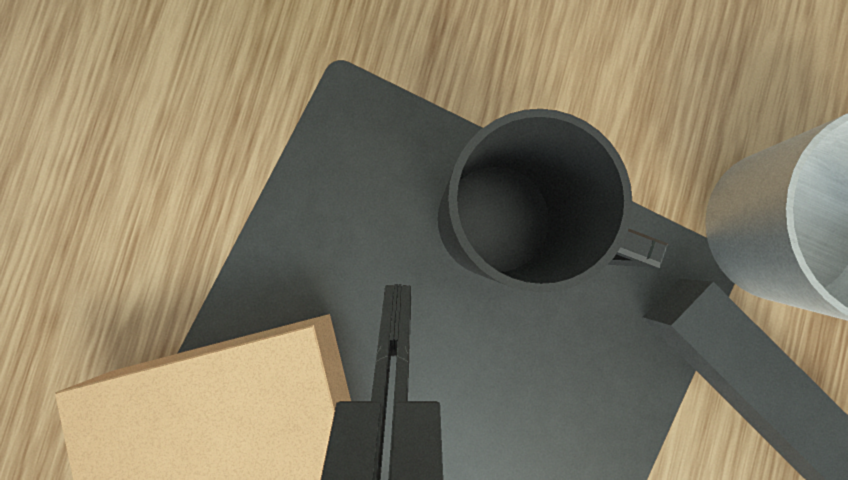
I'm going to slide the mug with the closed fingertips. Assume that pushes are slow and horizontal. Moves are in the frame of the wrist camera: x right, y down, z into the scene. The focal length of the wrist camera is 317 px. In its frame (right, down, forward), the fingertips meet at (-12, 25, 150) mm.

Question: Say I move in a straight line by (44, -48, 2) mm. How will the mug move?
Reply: It slides, and turns clockwise by about 25° (seen from above).

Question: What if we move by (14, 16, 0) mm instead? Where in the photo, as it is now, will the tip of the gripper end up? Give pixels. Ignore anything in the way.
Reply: (428, 326)

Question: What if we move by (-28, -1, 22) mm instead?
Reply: (350, 283)

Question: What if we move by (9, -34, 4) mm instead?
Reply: (417, 220)

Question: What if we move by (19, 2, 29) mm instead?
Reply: (436, 288)

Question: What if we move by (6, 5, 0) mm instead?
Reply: (411, 303)

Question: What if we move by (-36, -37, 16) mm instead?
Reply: (331, 217)

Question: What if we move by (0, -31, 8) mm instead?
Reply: (399, 227)

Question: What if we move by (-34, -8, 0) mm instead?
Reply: (327, 275)
